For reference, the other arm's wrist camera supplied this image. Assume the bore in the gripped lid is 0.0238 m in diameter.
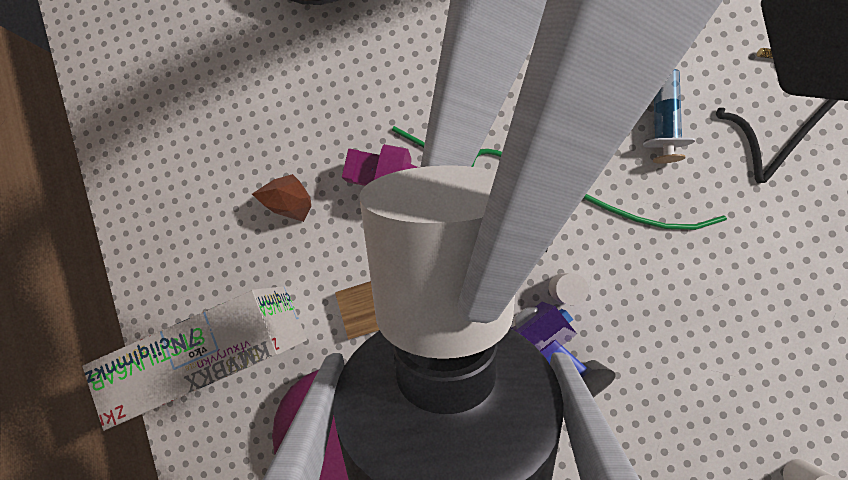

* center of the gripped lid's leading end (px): [443, 309]
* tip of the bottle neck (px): [444, 338]
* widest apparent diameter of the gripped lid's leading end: 136 px
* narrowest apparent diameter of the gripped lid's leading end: 87 px
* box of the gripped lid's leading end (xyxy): [376, 272, 512, 359]
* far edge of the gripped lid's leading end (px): [442, 272]
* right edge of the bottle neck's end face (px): [495, 337]
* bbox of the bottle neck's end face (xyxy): [394, 306, 495, 377]
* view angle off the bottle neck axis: 48°
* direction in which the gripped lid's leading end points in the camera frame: [0.05, 0.88, 0.46]
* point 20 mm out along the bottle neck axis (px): [442, 257]
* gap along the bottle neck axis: 7.8 mm
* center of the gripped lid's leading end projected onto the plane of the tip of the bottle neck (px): [444, 338]
